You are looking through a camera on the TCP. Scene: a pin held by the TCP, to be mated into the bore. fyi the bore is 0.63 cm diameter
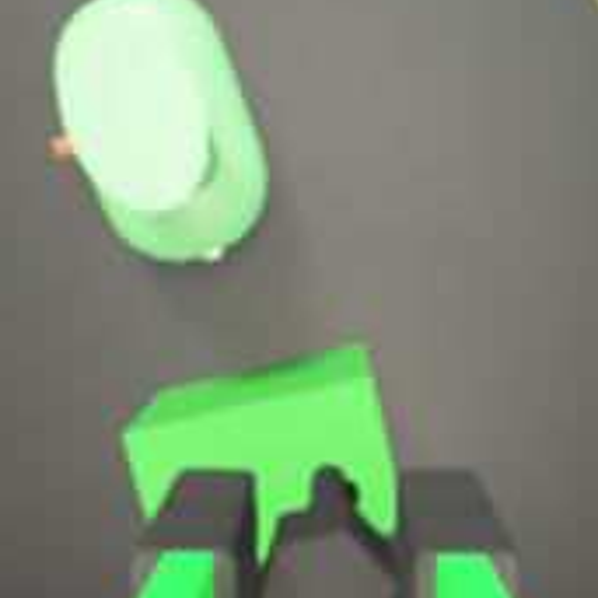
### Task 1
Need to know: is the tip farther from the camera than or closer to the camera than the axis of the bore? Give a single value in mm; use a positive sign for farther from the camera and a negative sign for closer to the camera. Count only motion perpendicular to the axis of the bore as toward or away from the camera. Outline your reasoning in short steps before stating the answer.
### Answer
Tip at (328, 480), bore at (342, 495)
Gap along the axis ≈ 2.8 mm
Pushed straight in, it lands at (328, 476)
Its miss has a component of 19.6 px closer to the camera
Scale that way ≈ 5.63 px/mm
Offset = 19.6 / 5.63 = 3.5 mm
Answer: -3.5

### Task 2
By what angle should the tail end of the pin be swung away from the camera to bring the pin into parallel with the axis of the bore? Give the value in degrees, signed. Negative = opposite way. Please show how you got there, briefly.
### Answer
If it were straight, the pin would be seen about 15° from end-on
It's seen about 15° from end-on
Its tail end leans 15 - 15 = 0°
Answer: 0

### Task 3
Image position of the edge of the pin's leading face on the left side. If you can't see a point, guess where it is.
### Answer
(310, 481)

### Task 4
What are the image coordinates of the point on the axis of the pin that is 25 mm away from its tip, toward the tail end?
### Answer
(327, 525)

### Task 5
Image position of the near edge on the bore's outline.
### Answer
(342, 477)

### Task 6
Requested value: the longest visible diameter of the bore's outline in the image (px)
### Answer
37

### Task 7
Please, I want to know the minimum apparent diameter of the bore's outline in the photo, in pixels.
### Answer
35

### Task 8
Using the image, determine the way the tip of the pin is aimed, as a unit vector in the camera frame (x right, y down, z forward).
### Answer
[0.01, -0.24, 0.97]

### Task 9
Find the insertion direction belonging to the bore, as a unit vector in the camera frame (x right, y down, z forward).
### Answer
[0.00, -0.24, 0.97]

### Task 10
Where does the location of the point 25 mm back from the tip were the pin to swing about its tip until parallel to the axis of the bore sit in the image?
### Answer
(328, 525)

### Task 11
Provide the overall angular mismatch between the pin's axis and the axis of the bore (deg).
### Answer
0
